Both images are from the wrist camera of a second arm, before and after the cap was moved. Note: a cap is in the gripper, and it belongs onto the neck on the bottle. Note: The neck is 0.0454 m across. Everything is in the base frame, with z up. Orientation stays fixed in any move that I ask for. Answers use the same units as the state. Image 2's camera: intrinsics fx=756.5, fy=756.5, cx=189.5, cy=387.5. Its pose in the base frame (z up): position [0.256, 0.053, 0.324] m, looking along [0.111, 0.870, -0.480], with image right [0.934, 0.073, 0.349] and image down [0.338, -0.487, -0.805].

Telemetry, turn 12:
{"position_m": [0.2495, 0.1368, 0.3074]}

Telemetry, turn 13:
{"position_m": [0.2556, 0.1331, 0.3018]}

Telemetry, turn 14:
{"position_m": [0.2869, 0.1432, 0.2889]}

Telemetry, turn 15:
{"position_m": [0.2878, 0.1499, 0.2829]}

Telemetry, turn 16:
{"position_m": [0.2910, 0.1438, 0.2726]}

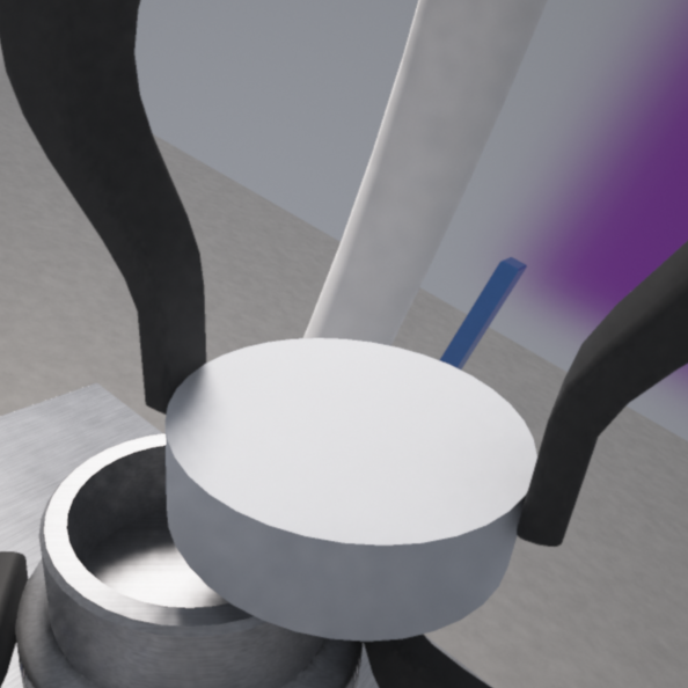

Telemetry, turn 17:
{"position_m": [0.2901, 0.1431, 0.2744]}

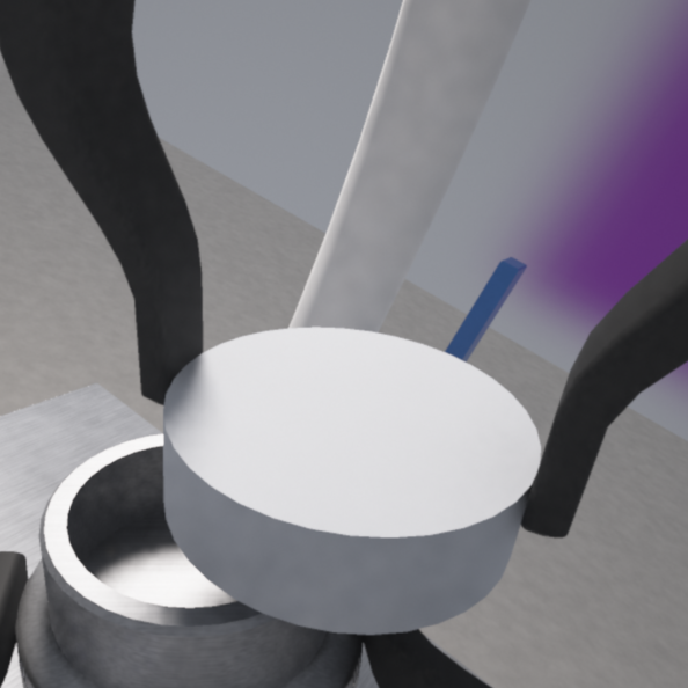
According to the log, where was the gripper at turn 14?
[0.2869, 0.1432, 0.2889]
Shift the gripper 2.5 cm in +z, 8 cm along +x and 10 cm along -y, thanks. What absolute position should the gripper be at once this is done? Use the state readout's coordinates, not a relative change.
[0.3701, 0.0431, 0.2994]
